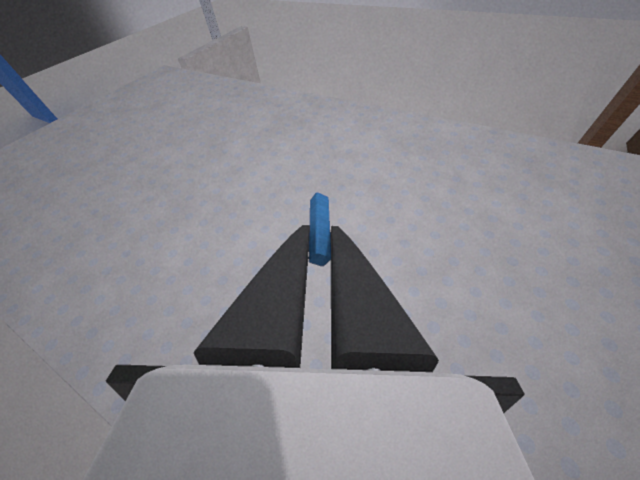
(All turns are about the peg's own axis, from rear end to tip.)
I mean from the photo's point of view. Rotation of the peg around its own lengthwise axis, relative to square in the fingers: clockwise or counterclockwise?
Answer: clockwise
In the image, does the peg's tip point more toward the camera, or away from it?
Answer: away
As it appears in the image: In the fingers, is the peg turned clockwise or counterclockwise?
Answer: clockwise
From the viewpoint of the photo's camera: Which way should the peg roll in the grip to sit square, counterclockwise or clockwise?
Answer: counterclockwise
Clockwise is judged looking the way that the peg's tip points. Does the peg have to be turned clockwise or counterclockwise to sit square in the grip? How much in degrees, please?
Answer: counterclockwise, 30°
